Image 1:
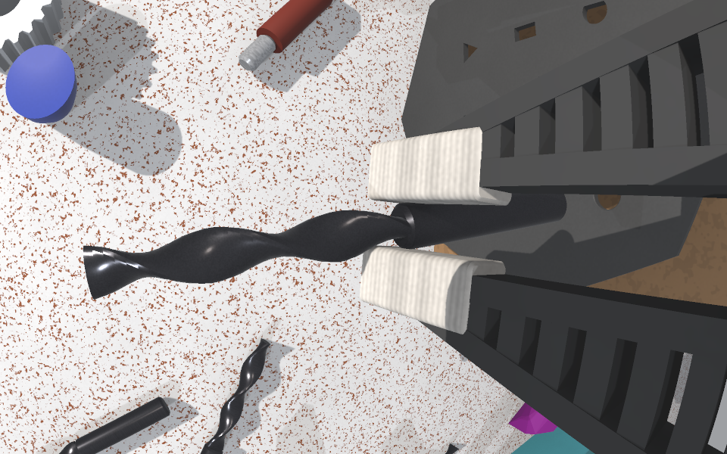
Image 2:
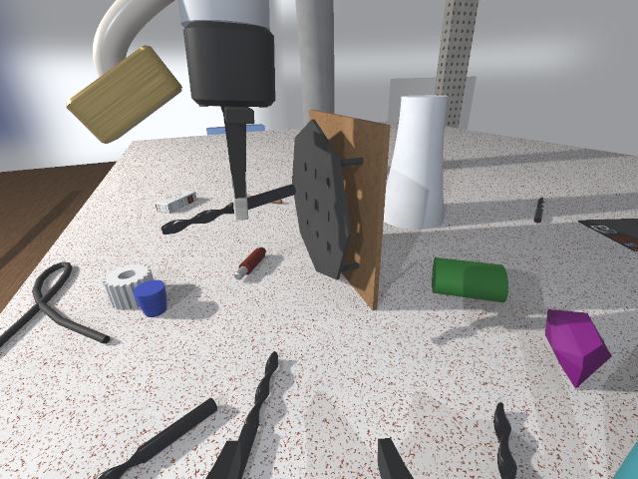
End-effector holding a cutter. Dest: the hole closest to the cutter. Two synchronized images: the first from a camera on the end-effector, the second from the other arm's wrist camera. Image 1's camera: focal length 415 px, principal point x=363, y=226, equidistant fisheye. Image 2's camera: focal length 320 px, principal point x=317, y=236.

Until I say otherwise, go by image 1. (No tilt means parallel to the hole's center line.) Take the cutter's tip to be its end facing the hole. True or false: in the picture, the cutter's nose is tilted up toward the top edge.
True

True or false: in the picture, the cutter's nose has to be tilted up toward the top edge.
False

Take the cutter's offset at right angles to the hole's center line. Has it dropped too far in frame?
Yes

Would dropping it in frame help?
No

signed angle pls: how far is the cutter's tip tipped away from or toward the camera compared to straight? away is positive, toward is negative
-7°

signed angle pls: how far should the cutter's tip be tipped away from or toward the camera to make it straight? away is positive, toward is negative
+7°

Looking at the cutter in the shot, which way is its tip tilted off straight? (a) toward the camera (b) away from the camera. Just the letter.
a
